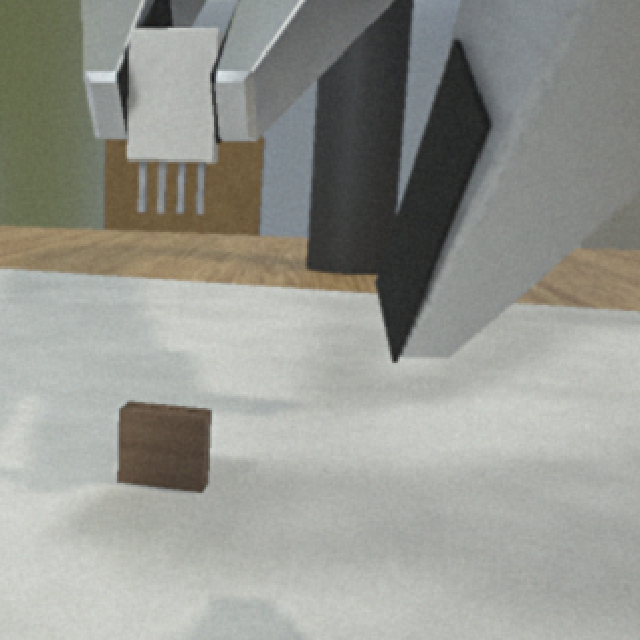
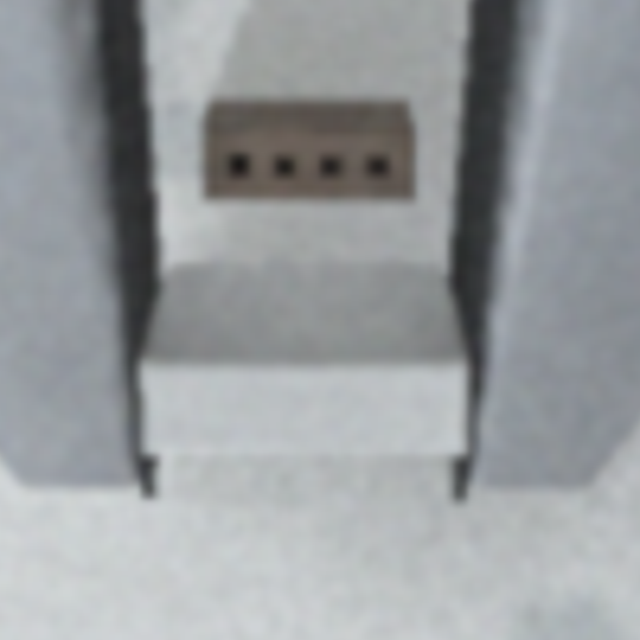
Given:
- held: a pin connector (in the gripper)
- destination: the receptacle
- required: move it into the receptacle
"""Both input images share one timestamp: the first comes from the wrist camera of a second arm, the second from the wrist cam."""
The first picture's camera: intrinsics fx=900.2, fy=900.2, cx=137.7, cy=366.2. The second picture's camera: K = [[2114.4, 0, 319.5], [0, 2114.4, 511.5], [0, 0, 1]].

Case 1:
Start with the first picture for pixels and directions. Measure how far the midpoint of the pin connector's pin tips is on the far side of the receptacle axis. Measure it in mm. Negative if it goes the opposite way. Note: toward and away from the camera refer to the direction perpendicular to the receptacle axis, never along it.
0.1

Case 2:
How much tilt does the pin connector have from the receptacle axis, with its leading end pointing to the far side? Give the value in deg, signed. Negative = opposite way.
-0.1

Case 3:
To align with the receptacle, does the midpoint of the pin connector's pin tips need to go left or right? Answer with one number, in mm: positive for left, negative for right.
-0.2
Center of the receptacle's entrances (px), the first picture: [165, 407]
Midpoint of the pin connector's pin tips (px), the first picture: [170, 212]
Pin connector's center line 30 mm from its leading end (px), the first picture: [176, 32]
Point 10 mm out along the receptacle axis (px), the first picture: [167, 354]
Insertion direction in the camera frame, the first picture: [-0.02, 0.98, 0.22]
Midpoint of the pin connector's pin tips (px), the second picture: [305, 267]
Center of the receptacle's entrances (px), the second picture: [308, 165]
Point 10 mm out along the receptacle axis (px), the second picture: [308, 189]
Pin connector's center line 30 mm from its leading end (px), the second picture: [304, 407]
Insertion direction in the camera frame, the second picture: [-0.01, -0.33, 0.95]
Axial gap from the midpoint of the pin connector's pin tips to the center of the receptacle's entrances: 35.5 mm
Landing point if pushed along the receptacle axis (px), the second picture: [305, 165]
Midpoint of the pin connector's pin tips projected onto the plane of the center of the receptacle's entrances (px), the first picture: [164, 407]
